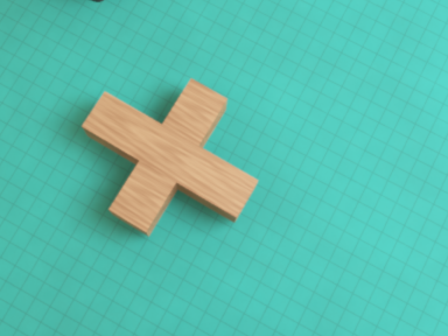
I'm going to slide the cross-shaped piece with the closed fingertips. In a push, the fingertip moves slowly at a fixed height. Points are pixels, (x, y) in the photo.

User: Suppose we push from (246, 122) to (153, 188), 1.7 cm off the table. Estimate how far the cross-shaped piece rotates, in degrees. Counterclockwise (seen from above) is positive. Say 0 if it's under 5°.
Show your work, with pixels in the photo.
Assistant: In the photo, it goes mostly left.
The center of mass is at (169, 157).
The push's line passes below the center of mass.
Pushing left, below the center of mass, turns it clockwise.
Answer: -23
